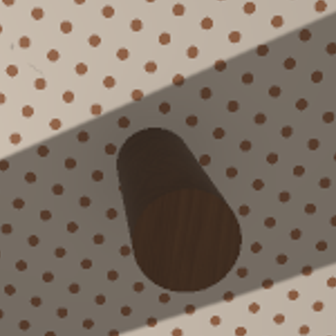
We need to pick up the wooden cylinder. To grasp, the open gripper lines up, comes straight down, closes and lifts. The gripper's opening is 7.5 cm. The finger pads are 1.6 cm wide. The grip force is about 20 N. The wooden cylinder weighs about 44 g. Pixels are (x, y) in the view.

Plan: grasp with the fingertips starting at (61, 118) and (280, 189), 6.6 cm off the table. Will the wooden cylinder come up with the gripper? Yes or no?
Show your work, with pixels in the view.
Way in: clear.
The fingers overlap it by 2.5 cm from their tips.
They only catch its edge, so the first finger pushes it aside.
Answer: No
